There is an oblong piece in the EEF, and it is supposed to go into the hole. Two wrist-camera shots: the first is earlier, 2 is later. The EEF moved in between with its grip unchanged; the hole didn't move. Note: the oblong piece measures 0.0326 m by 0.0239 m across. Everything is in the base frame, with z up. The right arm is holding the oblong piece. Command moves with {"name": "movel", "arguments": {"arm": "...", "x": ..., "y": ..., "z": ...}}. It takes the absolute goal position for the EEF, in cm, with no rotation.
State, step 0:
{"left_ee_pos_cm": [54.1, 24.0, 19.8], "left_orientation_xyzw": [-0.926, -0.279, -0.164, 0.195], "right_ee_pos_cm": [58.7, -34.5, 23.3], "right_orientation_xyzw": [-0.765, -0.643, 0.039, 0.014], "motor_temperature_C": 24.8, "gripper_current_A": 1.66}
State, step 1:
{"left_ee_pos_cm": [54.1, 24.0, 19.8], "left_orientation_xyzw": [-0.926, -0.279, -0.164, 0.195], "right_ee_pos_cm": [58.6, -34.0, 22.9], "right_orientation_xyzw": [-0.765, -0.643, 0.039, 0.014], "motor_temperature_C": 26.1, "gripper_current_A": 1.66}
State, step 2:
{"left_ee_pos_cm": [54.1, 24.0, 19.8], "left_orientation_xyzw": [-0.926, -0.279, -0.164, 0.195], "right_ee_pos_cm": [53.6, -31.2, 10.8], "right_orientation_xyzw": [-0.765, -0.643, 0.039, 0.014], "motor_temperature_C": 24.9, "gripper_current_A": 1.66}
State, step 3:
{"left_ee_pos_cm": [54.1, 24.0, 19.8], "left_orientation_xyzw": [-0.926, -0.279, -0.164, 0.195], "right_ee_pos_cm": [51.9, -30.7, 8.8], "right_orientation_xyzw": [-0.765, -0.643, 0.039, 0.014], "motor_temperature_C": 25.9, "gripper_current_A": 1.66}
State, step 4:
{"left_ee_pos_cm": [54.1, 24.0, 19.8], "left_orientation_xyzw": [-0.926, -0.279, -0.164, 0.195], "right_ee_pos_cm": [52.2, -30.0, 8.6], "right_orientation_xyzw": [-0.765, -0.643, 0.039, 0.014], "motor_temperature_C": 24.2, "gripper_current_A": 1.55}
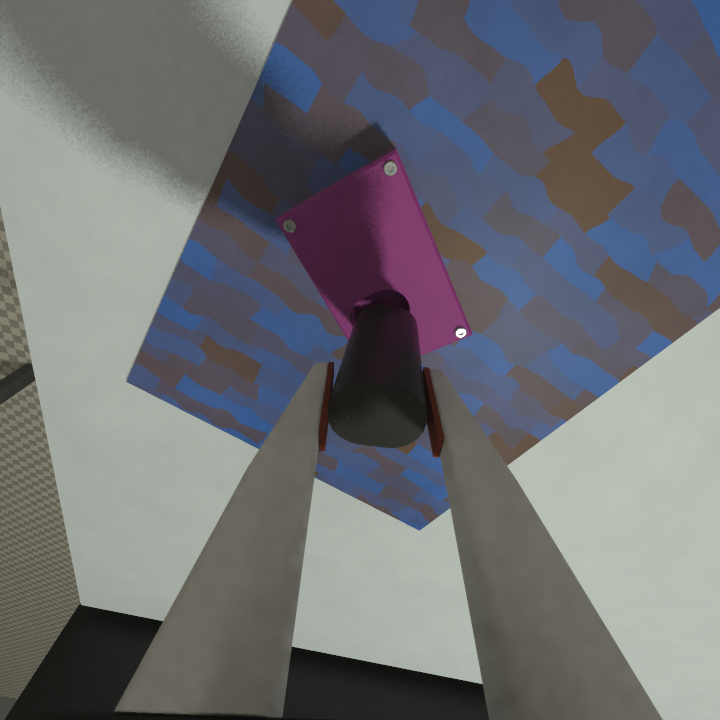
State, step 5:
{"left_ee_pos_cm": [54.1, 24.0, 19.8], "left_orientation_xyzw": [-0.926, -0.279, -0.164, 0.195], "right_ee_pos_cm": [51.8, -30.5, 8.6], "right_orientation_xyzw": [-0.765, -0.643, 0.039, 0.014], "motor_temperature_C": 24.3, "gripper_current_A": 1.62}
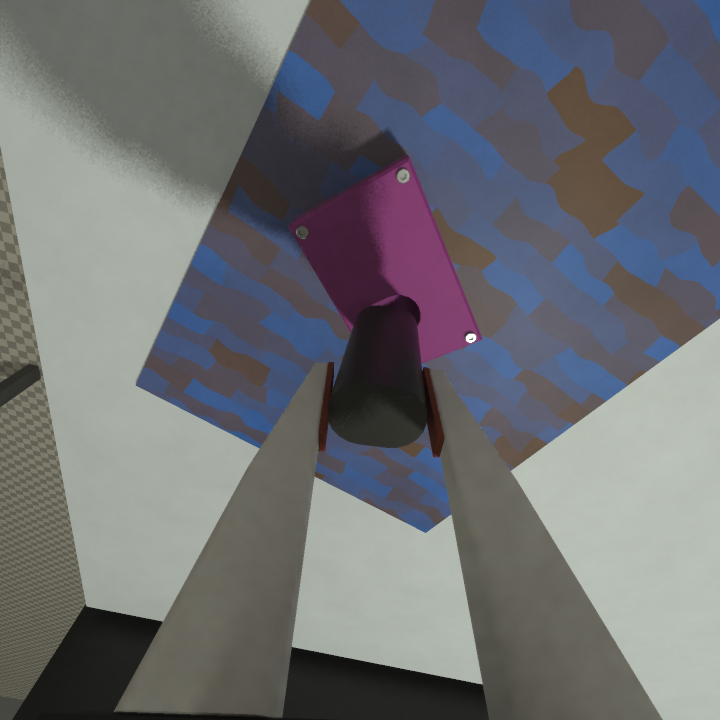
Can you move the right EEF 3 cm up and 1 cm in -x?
{"name": "movel", "arguments": {"arm": "right", "x": 50.8, "y": -30.5, "z": 11.6}}
